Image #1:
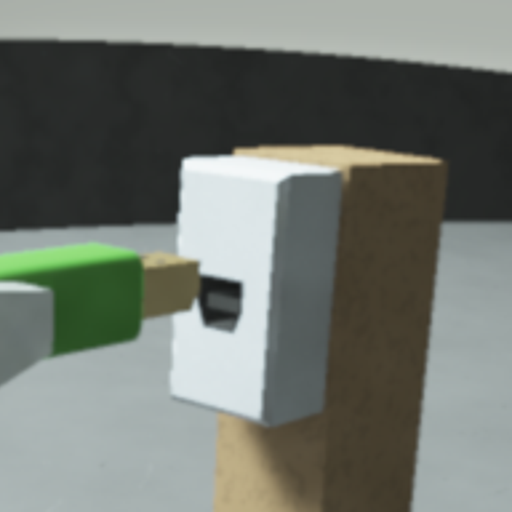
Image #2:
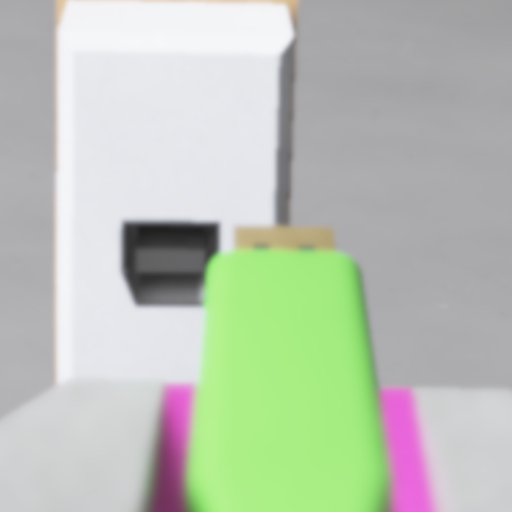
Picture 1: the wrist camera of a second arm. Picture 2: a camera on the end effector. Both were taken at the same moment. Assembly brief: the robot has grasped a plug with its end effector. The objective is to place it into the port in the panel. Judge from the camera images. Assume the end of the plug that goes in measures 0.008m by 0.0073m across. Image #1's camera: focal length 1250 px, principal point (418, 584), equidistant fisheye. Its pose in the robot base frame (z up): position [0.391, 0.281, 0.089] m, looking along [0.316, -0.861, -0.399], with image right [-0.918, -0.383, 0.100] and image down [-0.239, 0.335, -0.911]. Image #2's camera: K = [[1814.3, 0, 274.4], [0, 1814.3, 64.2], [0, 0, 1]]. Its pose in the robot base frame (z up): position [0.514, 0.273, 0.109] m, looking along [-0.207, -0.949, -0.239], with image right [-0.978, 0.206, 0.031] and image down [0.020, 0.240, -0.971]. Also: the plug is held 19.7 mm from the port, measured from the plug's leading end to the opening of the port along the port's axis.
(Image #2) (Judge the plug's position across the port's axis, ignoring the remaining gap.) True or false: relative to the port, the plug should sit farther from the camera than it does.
True

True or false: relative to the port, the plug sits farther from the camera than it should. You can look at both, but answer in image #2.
False

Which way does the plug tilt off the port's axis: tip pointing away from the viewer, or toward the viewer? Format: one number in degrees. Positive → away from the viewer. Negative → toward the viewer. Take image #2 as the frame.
0

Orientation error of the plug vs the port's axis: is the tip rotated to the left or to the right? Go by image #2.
Right
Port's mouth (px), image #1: (219, 303)
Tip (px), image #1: (179, 281)
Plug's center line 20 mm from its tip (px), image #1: (68, 299)
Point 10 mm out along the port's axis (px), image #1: (176, 311)
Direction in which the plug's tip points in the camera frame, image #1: [0.56, -0.28, 0.78]
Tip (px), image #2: (281, 267)
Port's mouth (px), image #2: (170, 263)
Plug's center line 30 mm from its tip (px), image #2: (286, 427)
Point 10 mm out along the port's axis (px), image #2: (169, 303)
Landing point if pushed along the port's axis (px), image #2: (270, 192)
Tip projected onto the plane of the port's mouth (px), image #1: (268, 267)

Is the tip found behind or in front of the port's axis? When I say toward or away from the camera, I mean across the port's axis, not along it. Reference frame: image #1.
In front

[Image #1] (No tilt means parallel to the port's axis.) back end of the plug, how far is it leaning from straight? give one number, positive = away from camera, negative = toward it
+2°

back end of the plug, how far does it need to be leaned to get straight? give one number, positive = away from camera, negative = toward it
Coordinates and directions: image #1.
-2°

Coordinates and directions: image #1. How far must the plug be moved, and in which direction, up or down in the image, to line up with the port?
4.2 mm down
